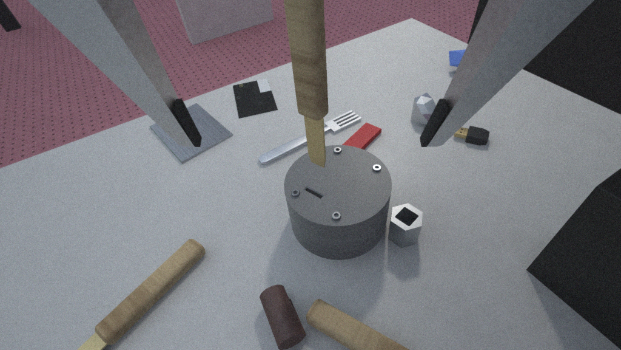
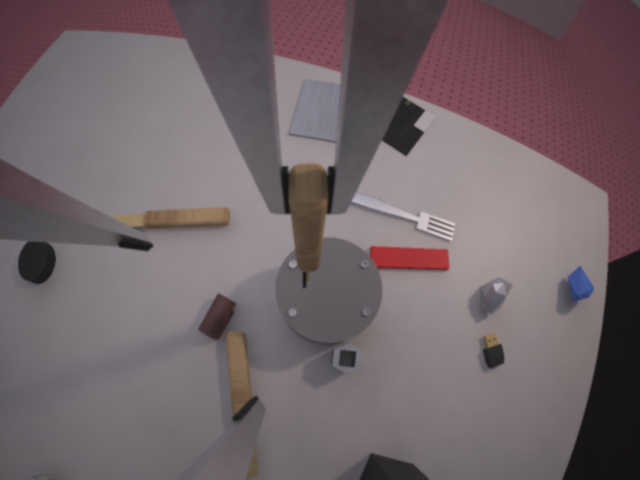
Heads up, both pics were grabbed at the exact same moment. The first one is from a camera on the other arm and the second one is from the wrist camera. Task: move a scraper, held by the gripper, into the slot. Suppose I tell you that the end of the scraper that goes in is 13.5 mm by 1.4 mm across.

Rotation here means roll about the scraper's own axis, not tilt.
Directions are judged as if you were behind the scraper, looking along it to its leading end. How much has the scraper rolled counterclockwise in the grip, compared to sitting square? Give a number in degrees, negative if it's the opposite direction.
1

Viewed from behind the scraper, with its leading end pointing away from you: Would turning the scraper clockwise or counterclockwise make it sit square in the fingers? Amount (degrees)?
1° clockwise

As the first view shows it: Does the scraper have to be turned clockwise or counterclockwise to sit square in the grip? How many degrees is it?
1° clockwise
